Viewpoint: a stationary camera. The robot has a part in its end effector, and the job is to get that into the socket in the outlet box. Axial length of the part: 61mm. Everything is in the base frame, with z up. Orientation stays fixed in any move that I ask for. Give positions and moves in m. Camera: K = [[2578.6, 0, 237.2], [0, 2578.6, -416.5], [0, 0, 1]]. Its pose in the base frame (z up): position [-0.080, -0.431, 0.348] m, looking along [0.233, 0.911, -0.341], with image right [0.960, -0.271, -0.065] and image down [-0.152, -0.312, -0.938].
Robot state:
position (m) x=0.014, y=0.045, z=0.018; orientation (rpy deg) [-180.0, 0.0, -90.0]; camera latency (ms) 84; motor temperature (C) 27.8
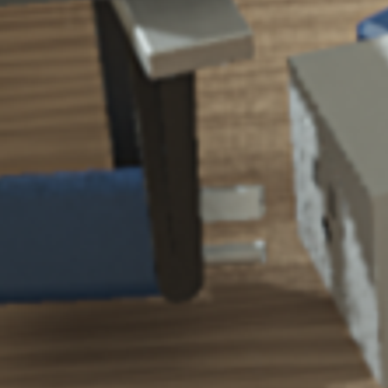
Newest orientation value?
[-180.0, 0.0, -90.0]
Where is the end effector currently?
x=0.014, y=0.045, z=0.018
